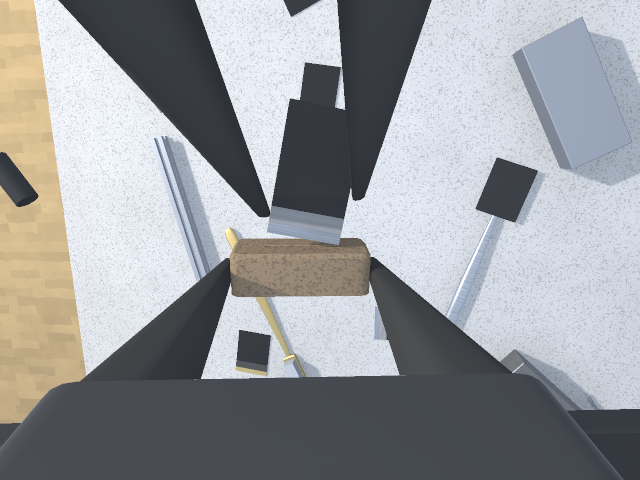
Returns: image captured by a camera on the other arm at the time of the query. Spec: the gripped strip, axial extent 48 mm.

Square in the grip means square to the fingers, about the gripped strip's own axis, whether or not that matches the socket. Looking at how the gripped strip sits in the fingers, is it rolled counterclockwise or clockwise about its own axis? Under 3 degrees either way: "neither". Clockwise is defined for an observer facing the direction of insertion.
neither
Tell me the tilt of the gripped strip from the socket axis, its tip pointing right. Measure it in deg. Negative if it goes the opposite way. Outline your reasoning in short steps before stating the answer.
Tip at (303, 238)
30 mm back along its center line: (318, 157)
If it were straight, that would be at (302, 156)
The difference has a component of 15.8 px right
At about 2.84 px/mm, that's 15.8 / 2.84 = 5.6 mm
Its tail end leans asin(5.6 / 30) = 11° that way, so its tip points left
Answer: -11
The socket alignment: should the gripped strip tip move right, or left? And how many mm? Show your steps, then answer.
Tip at (303, 238), socket at (302, 246)
Gap along the axis ≈ 3.8 mm
Pushed straight in, it lands at (303, 248)
Its miss has a component of 0.2 px right
Scale that way ≈ 2.66 px/mm
Offset = 0.2 / 2.66 = 0.1 mm
Answer: Left, 0.1 mm
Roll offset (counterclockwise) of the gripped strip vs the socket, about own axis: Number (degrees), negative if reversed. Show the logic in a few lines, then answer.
Across its tip, its midline runs from (267, 231) to (338, 244)
Matched to the socket, that would run from (267, 231) to (338, 244)
So it's rolled about 0°
Answer: 0
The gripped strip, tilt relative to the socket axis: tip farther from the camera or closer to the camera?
Closer
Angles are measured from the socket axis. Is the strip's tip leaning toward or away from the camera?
It's leaning toward the camera.
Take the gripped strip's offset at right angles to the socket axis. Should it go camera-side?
No.
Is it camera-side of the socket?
Yes.
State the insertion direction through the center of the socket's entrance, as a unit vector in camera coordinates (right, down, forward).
[-0.01, 0.95, 0.30]
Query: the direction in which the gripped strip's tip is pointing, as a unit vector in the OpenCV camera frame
[-0.19, 0.96, 0.23]
